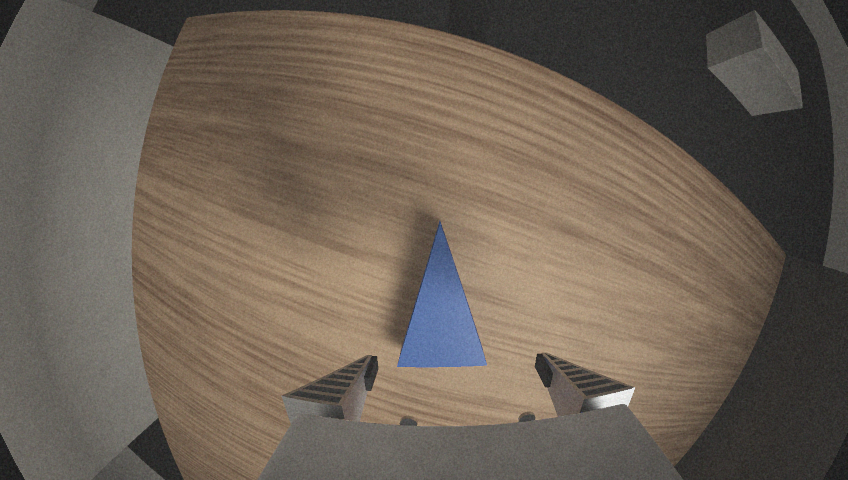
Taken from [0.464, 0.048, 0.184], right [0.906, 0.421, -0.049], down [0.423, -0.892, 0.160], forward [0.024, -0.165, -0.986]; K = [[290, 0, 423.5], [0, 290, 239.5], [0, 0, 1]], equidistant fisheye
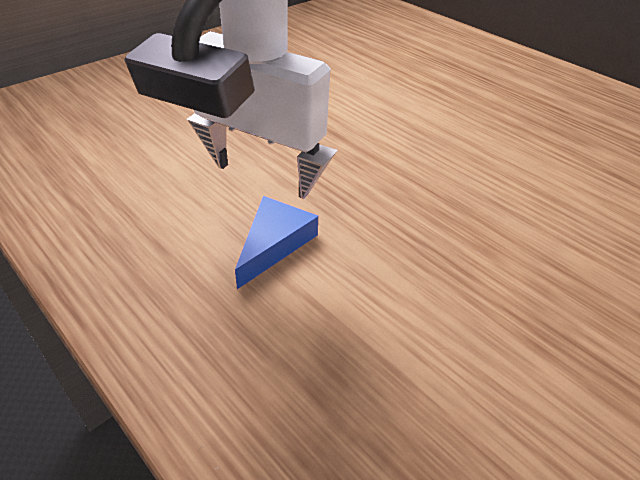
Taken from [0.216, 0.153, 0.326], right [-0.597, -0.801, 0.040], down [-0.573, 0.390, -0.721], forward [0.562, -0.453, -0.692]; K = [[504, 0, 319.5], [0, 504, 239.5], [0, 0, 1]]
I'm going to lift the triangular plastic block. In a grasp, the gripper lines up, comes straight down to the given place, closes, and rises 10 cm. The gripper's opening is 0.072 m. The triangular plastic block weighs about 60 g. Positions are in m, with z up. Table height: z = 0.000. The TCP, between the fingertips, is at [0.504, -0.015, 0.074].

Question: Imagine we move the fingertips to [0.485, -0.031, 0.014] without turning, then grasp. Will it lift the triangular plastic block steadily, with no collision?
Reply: No

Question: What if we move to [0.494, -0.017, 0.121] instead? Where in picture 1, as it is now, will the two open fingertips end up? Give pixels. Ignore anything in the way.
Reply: [322, 429] and [548, 431]

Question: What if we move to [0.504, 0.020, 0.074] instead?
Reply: [409, 298] and [576, 293]
